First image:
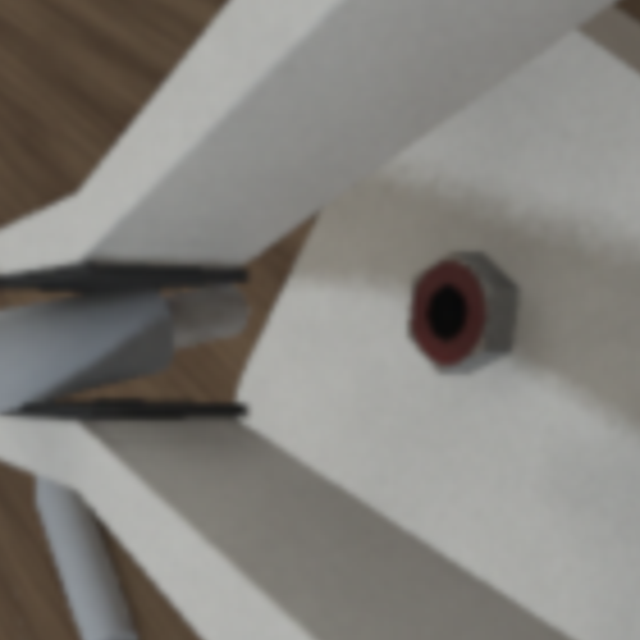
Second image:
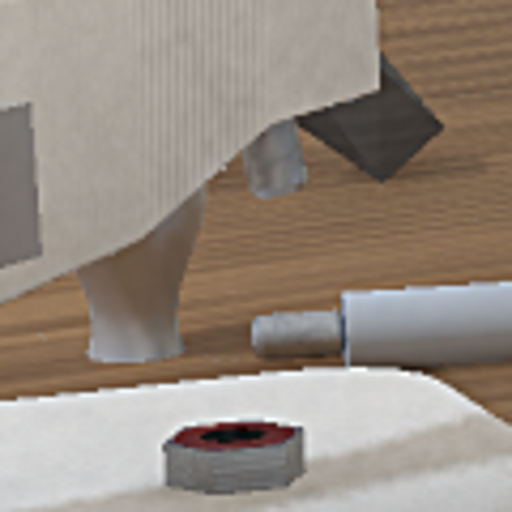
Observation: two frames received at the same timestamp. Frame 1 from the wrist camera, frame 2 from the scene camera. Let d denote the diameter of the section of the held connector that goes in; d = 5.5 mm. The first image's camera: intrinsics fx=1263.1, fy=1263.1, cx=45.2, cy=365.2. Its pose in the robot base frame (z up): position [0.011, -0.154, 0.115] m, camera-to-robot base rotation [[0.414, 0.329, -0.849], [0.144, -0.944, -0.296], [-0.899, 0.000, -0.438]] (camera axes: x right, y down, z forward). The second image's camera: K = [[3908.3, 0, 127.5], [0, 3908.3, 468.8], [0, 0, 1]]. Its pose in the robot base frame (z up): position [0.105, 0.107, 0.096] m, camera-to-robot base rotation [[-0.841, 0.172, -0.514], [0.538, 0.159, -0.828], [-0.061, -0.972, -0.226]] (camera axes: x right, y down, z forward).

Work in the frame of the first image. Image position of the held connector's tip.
[237, 307]

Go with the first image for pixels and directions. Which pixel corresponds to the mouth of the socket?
[446, 312]

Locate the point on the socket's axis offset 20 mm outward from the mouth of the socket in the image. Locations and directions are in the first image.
[293, 309]

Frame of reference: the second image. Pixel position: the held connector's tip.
[281, 194]

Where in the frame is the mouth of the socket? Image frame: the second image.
[233, 435]

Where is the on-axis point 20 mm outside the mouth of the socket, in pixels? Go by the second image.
[221, 218]

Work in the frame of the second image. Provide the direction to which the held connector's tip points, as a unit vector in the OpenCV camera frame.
[0.22, 0.97, 0.09]

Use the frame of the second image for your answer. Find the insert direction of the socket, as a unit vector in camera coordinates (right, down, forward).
[0.06, 0.97, 0.23]

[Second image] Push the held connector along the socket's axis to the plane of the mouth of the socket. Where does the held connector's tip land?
[293, 416]

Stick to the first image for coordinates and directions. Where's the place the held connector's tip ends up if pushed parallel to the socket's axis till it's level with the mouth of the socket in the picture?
[391, 311]

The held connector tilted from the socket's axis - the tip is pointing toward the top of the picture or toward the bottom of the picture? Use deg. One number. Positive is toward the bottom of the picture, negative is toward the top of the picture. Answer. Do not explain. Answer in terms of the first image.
-11.9

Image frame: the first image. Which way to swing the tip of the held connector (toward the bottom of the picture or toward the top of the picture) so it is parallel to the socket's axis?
Down

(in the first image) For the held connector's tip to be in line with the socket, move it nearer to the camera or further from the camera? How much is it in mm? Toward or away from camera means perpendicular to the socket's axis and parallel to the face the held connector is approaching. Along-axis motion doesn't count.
Nearer, 8.6 mm

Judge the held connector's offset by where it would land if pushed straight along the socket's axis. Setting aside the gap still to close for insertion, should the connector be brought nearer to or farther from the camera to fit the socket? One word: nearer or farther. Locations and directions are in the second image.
nearer

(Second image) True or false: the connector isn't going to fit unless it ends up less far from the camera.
True
